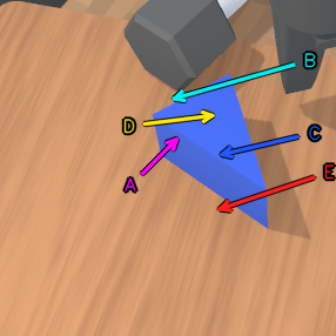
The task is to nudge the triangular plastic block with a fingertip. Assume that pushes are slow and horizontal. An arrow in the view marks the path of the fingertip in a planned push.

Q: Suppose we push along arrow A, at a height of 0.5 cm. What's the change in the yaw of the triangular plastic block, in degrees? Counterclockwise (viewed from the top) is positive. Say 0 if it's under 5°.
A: -30
